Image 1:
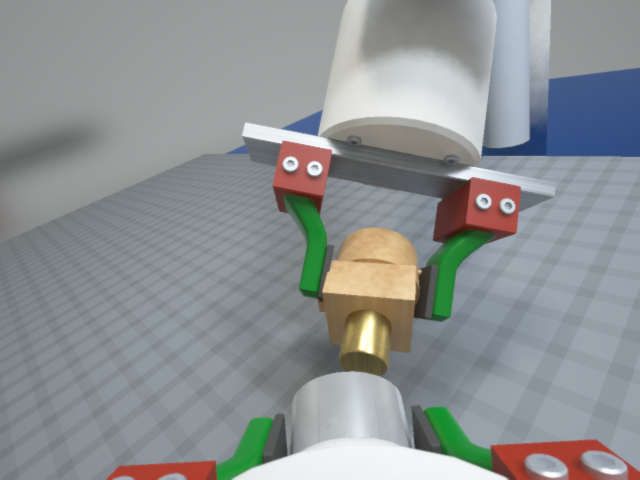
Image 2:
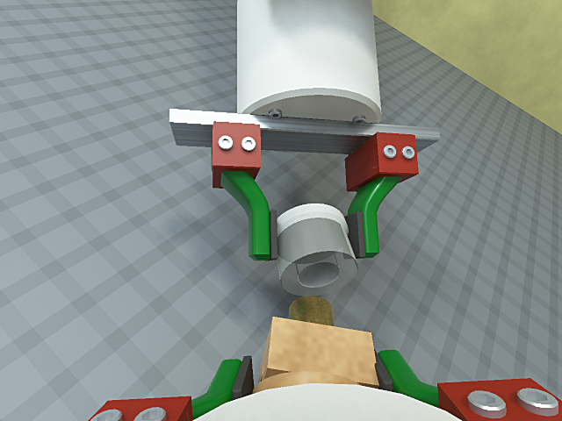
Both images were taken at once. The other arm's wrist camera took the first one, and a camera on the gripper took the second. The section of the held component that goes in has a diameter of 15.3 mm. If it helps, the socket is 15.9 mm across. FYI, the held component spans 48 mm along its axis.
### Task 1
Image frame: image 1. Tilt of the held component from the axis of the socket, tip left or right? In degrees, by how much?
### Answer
Left, 13 degrees

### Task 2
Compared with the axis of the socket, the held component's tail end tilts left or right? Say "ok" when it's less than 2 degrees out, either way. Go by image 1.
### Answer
Right

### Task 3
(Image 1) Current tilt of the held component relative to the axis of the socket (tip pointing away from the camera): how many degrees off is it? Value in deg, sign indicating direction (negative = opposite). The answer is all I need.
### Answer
6
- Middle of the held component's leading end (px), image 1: (362, 365)
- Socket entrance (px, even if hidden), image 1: (346, 405)
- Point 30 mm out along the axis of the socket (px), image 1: (340, 322)
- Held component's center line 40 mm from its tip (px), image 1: (375, 271)
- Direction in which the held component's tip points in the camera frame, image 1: [-0.21, 0.66, -0.72]
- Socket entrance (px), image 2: (319, 275)
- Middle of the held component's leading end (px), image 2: (311, 309)
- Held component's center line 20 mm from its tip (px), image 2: (311, 365)
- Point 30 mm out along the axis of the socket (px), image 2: (340, 355)
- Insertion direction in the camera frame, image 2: [-0.14, -0.71, 0.69]
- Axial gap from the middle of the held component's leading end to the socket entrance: 13.1 mm
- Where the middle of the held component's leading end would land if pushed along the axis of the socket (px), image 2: (304, 277)
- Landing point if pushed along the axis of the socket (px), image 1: (368, 405)
